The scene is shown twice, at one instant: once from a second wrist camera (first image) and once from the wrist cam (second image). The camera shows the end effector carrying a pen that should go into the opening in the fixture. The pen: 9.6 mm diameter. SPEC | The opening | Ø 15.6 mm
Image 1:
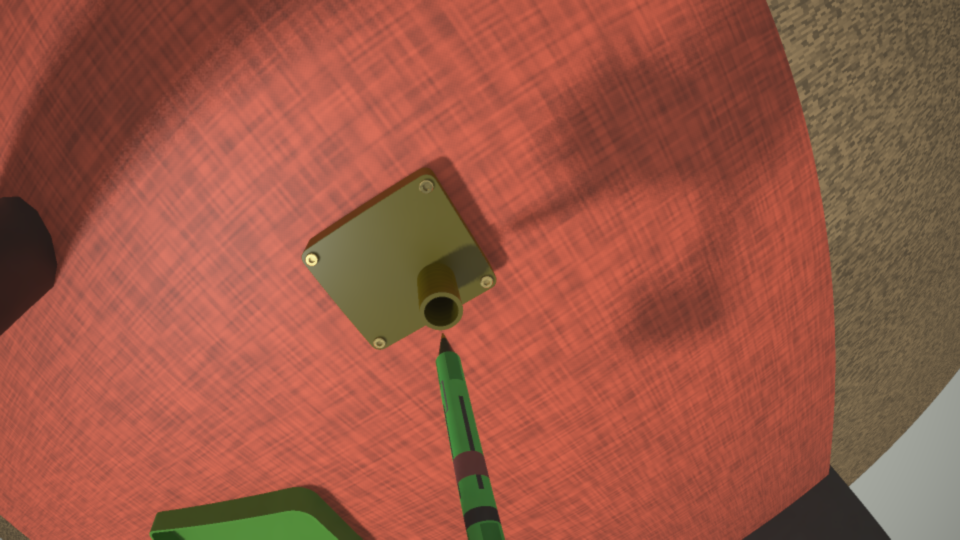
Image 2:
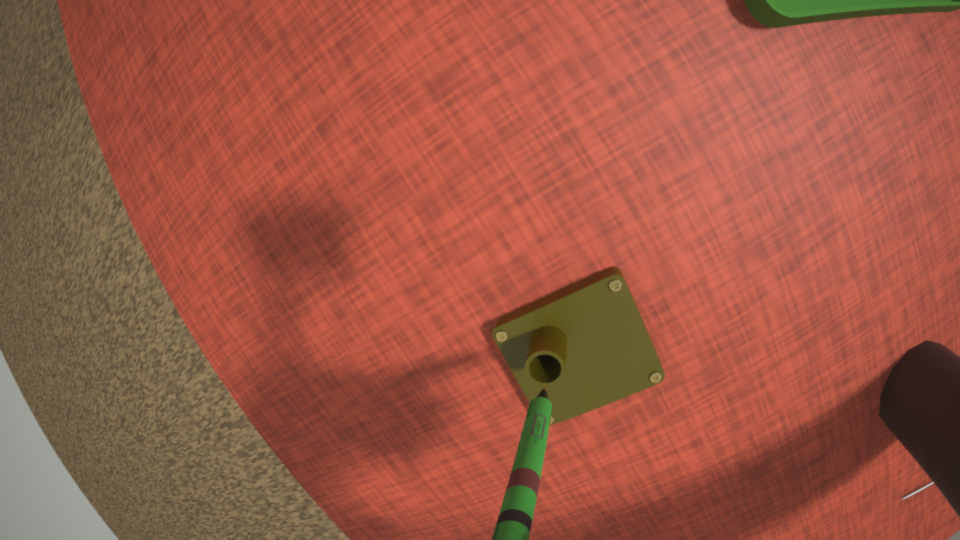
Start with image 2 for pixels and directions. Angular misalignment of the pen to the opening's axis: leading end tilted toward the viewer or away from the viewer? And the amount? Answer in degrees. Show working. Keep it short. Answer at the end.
Leading end at (544, 387)
50 mm back along its center line: (530, 452)
If it were straight, that would be at (533, 458)
The difference has a component of 5.9 px toward the viewer
At about 2.2 px/mm, that's 5.9 / 2.2 = 2.7 mm
Its rear end leans asin(2.7 / 50) = 3° that way, so its leading end points away from the viewer
Final answer: 3 degrees away
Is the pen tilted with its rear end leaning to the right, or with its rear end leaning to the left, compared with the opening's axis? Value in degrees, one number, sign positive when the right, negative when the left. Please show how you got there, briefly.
Leading end at (544, 387)
50 mm back along its center line: (530, 452)
If it were straight, that would be at (533, 458)
The difference has a component of 3.8 px to the left
At about 2.89 px/mm, that's 3.8 / 2.89 = 1.3 mm
Its rear end leans asin(1.3 / 50) = 1° that way, so its leading end points to the right
Final answer: -1
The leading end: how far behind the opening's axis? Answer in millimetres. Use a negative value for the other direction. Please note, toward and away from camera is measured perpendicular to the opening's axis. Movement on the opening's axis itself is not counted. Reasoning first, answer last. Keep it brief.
Image 2: leading end at (544, 387), opening at (545, 369)
Image 1: leading end at (442, 334), opening at (441, 311)
Let g be the gap along the axis, d the offset away from image 2's camera, and s the offset to the right in image 2
s ≈ 1.0 mm
In image 2 it looks 8.4 mm out along the axis: 0.47 g + 0.88 d = 8.4
In image 1 it looks 9.2 mm out along the axis: 0.51 g - 0.85 d - 0.14 s = 9.2
Solving: g = 18.1 mm, d = -0.1 mm
Final answer: -0.1
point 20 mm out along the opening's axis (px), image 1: (445, 336)
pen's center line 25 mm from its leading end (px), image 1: (450, 373)
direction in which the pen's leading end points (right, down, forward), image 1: [-0.18, -0.47, 0.86]
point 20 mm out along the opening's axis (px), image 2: (541, 390)
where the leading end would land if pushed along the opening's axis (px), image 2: (547, 369)
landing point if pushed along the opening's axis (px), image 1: (439, 311)
